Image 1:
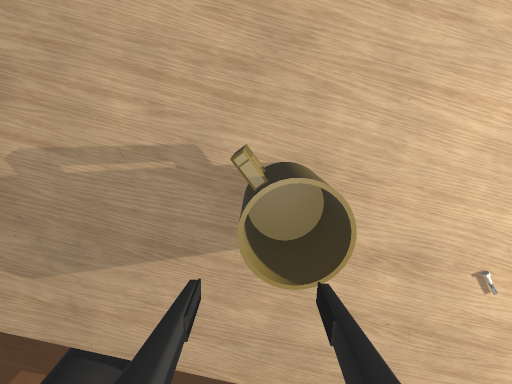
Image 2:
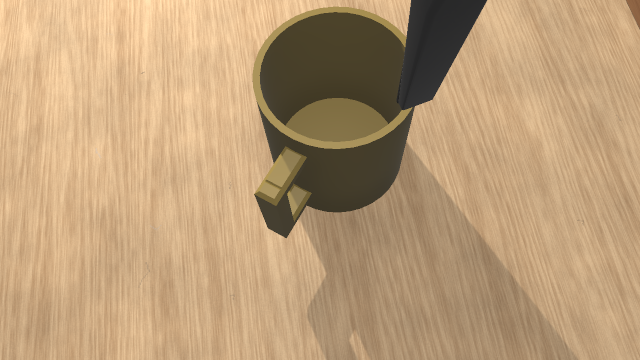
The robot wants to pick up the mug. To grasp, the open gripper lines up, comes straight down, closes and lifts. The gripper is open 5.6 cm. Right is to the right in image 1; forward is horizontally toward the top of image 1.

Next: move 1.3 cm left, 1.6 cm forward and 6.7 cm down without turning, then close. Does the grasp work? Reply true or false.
true

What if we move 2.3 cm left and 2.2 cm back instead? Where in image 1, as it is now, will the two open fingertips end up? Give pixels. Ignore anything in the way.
[156, 327] and [268, 331]

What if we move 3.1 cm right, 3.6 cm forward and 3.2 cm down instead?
[264, 200] and [363, 203]

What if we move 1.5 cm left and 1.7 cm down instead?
[179, 271] and [283, 274]

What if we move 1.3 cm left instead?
[174, 288] and [289, 292]

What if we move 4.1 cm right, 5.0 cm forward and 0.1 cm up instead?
[288, 188] and [415, 192]

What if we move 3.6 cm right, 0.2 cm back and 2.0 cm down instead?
[273, 271] and [374, 274]

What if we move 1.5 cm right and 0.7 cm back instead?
[232, 301] and [346, 304]

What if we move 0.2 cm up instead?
[200, 290] and [317, 294]
